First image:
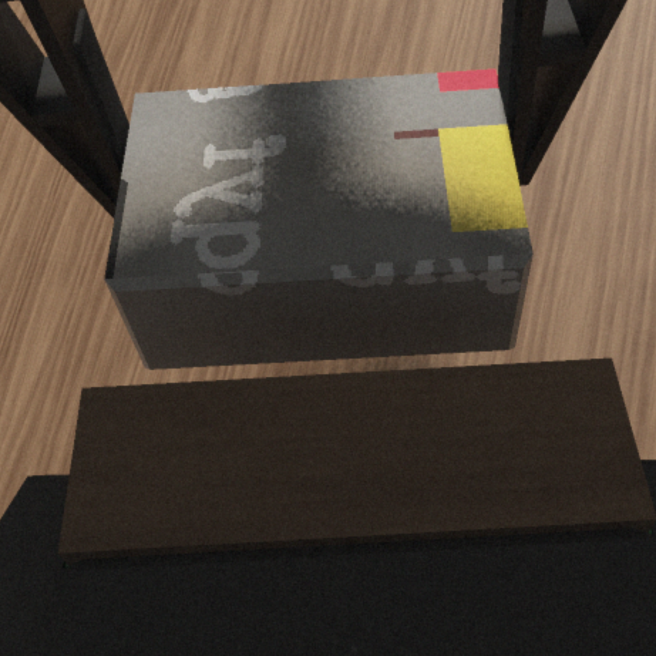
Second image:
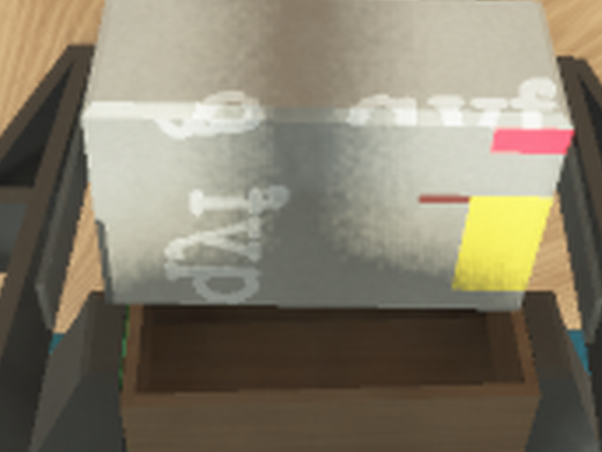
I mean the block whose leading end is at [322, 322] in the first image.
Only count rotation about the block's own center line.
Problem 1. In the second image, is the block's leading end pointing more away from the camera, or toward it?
Away
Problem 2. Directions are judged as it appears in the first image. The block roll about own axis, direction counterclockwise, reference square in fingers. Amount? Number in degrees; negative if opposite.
-2
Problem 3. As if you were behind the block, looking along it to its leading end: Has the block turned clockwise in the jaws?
No
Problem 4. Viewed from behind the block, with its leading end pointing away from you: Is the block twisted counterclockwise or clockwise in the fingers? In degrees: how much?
Counterclockwise, 2 degrees
